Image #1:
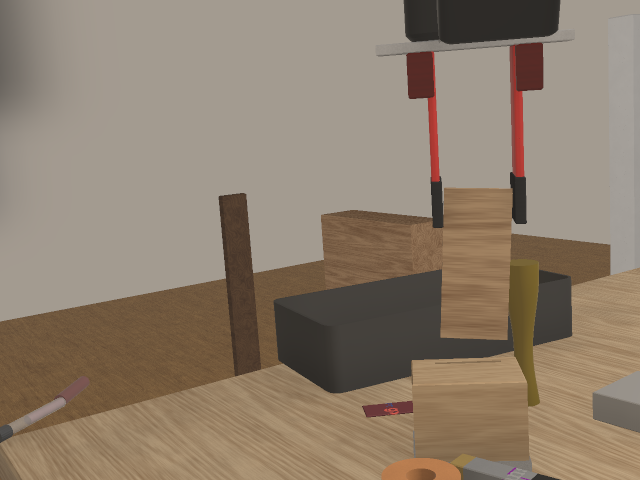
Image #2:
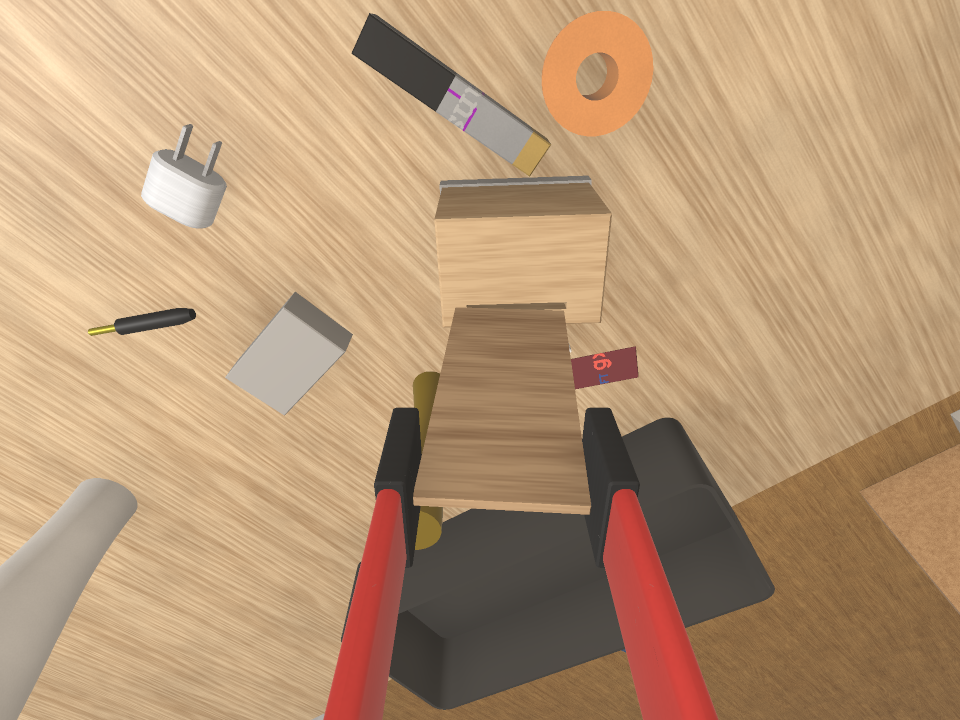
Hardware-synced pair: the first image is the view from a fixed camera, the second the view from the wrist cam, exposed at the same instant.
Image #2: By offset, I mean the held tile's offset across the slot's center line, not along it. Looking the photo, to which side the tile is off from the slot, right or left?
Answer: Left
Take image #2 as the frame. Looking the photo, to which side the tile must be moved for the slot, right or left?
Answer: Right
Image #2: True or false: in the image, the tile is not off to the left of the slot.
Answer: False
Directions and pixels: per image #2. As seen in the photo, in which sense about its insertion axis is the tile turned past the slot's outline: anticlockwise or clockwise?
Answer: clockwise
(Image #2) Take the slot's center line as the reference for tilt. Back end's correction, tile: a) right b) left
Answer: a
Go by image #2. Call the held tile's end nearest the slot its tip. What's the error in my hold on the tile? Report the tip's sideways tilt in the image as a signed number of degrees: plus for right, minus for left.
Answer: 4.2°
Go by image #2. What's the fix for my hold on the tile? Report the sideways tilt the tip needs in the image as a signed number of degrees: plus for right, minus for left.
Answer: -4.2°
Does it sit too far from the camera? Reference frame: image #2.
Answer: No.
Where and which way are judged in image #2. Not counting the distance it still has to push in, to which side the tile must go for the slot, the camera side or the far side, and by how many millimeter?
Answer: To the far side, 7.1 mm.
